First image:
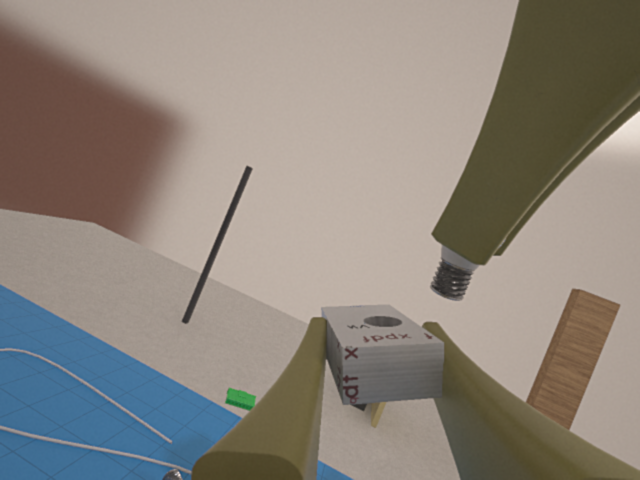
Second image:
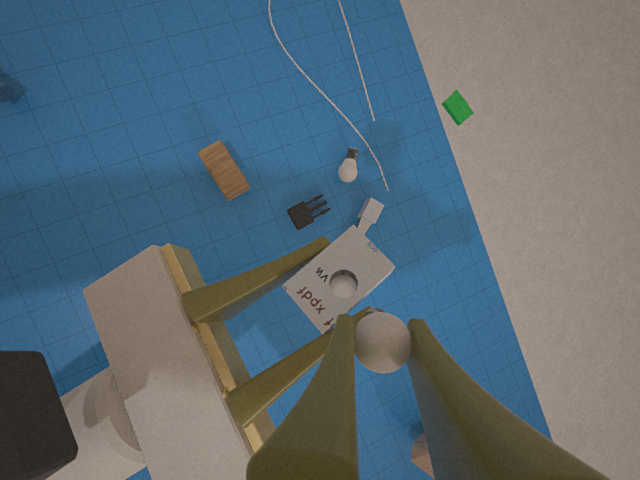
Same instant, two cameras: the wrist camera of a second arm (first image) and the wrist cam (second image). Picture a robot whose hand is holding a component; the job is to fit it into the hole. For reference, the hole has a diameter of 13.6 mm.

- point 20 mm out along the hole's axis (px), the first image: [382, 264]
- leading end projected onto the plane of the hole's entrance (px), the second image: [373, 322]
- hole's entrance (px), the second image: [343, 283]
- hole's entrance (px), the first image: [382, 321]
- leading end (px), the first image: [445, 293]
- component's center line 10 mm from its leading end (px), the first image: [456, 267]
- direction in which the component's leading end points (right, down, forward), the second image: [0.09, -0.04, 1.00]
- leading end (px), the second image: [375, 321]
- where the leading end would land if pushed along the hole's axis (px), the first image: [445, 320]
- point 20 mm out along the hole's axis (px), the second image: [345, 274]
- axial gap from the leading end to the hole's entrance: 9.7 mm
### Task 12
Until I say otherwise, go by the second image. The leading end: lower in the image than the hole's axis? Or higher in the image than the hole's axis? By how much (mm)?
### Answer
lower, 18.2 mm
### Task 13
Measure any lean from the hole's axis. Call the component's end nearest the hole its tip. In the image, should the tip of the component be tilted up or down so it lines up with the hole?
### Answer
down
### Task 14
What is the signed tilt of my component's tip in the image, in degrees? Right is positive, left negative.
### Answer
3°
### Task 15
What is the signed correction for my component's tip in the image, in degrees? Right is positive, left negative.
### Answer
-3°
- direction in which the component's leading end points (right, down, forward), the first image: [-0.25, 0.93, 0.28]
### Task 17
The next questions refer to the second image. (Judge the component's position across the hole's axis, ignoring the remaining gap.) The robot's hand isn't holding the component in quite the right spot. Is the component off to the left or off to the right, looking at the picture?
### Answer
It's off to the right.
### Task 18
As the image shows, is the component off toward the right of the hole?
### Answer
Yes
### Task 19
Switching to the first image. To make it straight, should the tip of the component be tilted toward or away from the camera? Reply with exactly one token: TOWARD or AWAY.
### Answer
TOWARD
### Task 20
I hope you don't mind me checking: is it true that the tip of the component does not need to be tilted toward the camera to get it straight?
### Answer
No
